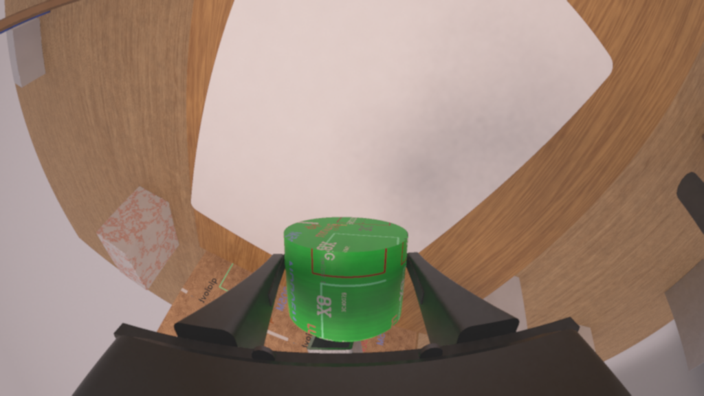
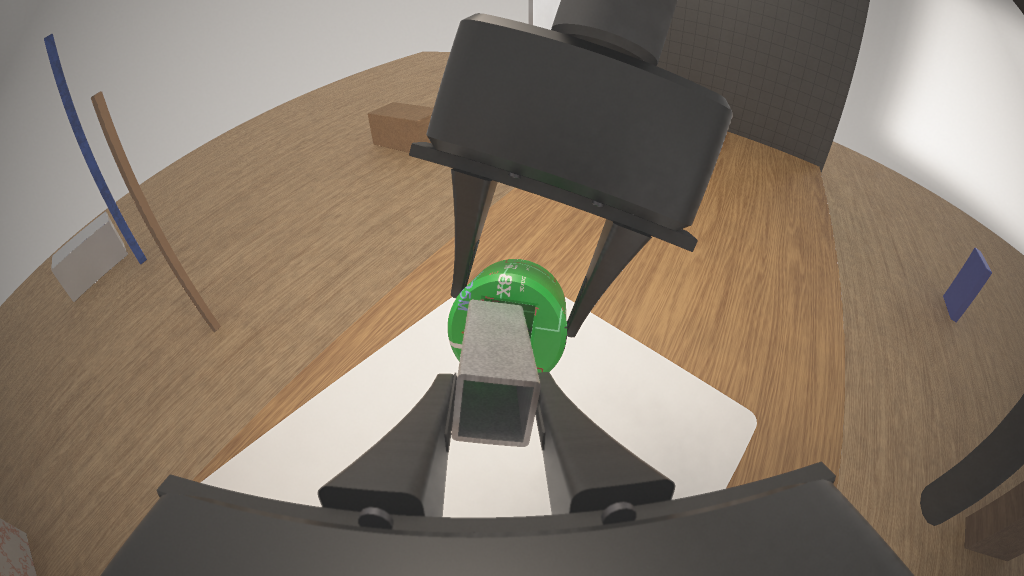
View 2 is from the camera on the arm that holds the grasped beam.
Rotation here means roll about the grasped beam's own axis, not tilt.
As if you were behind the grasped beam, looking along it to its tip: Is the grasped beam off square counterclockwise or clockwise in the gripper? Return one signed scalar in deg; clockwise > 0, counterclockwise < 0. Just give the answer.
8.1

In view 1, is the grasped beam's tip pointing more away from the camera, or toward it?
toward

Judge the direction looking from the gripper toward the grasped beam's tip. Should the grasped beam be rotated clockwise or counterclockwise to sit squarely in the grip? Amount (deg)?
counterclockwise, 8.1°
